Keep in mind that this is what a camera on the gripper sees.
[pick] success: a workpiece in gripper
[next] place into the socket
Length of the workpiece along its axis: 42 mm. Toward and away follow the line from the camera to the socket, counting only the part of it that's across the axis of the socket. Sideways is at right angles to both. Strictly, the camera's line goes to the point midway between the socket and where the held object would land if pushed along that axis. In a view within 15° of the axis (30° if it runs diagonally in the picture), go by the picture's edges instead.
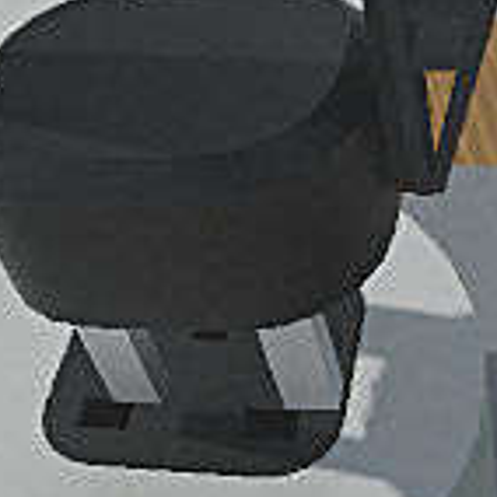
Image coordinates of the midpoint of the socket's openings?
(203, 358)
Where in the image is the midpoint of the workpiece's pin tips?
(243, 332)
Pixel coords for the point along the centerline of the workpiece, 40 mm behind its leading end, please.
(154, 76)
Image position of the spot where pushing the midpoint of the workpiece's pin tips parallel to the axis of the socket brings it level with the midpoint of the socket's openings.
(251, 358)
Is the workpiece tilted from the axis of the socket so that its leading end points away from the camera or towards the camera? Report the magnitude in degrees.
away, 1°
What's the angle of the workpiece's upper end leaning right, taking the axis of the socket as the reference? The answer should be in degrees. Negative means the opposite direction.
-2
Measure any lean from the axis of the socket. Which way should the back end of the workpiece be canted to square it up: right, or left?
It should be canted right.
